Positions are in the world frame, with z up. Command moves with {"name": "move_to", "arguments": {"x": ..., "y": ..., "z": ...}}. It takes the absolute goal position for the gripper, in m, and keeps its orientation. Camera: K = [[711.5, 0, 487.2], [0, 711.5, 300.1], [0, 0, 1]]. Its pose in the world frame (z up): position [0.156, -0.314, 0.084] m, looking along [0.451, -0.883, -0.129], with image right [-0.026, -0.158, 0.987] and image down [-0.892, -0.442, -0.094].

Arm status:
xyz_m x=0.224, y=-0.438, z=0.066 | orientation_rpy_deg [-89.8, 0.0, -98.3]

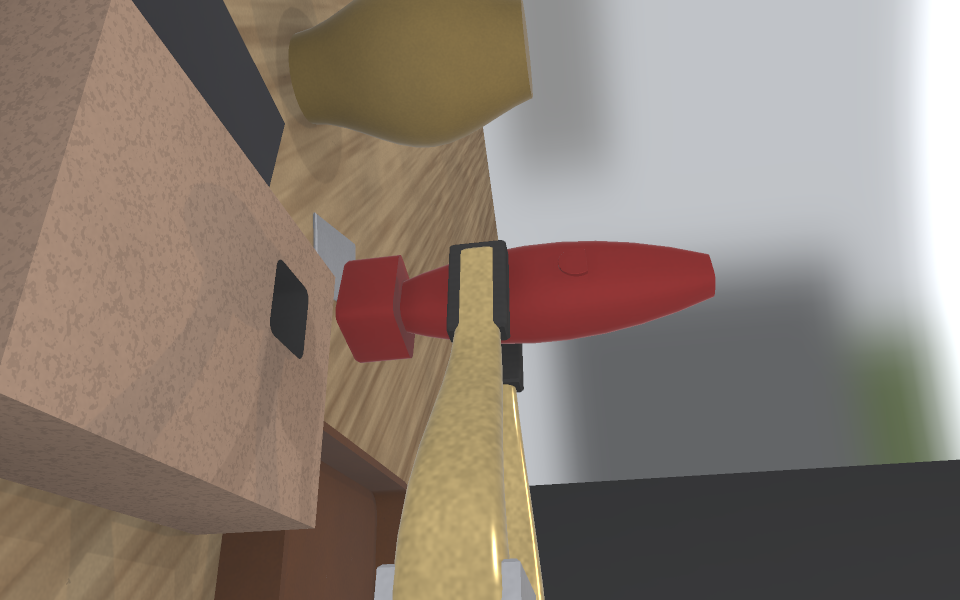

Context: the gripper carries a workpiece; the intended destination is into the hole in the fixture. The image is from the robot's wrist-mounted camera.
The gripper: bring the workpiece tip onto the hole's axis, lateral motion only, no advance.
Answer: {"name": "move_to", "arguments": {"x": 0.224, "y": -0.435, "z": 0.066}}
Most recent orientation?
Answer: [-89.8, 0.0, -98.3]
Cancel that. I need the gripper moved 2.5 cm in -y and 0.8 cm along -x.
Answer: {"name": "move_to", "arguments": {"x": 0.216, "y": -0.463, "z": 0.066}}
